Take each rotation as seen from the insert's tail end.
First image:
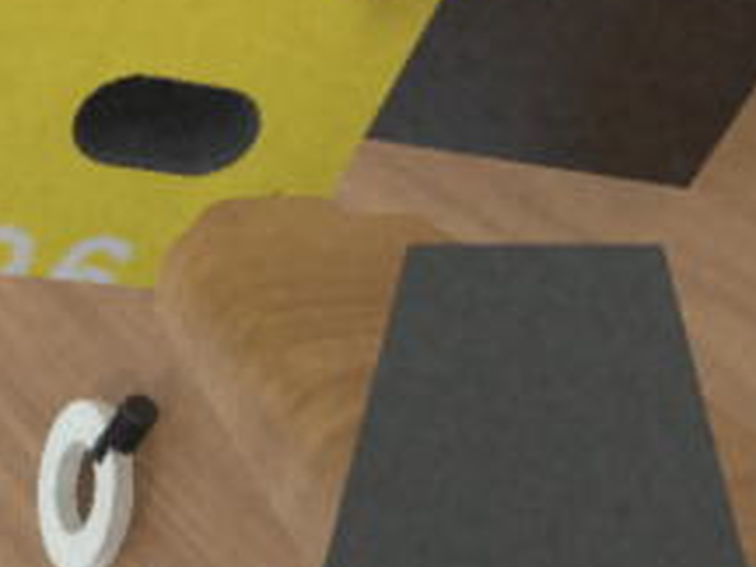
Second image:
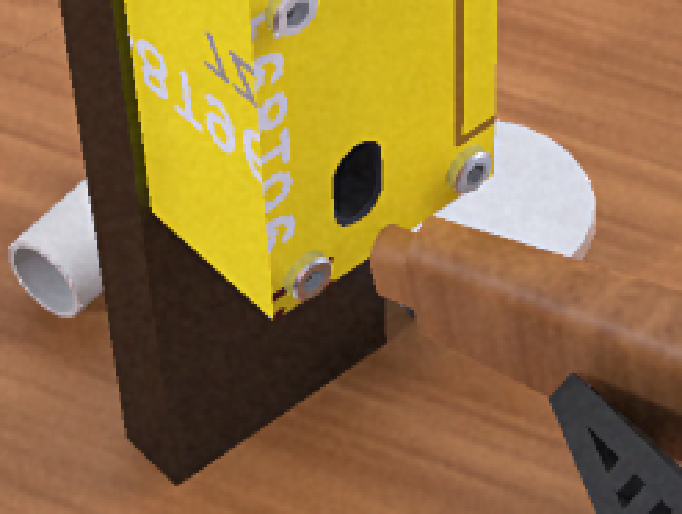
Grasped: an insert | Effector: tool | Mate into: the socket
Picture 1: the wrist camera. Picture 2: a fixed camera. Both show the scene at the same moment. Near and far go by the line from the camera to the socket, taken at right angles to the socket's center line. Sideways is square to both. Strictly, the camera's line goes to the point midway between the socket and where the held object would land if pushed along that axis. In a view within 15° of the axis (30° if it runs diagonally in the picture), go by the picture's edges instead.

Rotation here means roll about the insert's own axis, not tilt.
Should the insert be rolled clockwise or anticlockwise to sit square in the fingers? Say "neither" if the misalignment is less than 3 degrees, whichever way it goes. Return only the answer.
Anticlockwise

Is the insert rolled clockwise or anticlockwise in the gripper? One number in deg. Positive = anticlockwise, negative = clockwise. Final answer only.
-23

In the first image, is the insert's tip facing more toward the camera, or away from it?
Away
